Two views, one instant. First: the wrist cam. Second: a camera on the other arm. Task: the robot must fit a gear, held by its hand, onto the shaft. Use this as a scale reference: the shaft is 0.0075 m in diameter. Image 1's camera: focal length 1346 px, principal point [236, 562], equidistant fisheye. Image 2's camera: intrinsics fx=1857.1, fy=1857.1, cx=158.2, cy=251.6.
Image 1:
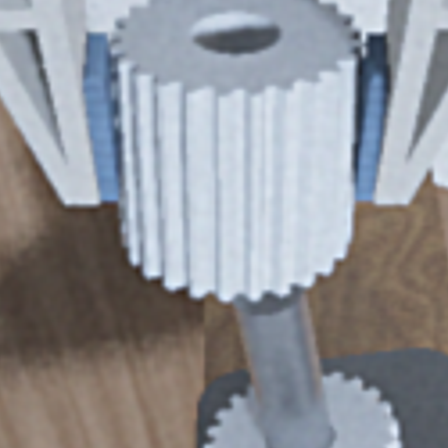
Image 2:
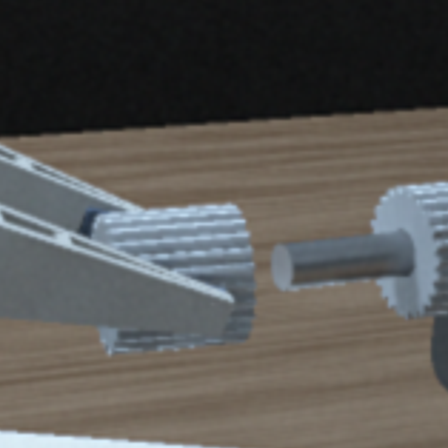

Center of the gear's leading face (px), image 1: [236, 228]
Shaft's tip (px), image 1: [267, 290]
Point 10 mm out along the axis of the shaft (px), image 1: [250, 213]
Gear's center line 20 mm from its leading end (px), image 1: [236, 46]
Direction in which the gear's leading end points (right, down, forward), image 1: [0.00, 0.64, 0.77]
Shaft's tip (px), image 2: [281, 267]
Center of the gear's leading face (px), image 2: [236, 273]
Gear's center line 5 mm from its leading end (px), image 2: [205, 276]
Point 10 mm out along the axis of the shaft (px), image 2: [225, 273]
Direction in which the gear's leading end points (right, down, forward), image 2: [0.97, -0.08, 0.22]
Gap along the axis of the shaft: 8.8 mm
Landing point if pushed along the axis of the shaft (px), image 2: [286, 267]
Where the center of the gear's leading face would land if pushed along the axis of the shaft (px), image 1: [251, 296]
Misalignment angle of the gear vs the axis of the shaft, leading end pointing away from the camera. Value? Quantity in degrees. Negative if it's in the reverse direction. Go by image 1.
-1
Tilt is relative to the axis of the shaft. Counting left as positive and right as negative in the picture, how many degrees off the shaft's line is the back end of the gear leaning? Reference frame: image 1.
-11°
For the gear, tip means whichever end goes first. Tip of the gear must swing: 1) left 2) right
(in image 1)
2
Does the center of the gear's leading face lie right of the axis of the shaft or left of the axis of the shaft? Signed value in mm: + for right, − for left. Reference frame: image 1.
-1.7
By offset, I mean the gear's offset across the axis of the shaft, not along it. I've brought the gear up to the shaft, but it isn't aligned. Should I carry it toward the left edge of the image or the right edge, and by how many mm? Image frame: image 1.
The right edge, 1.7 mm
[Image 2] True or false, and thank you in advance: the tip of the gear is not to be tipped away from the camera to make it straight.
False
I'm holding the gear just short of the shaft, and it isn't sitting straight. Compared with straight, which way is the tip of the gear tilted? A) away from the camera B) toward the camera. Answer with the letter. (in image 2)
B
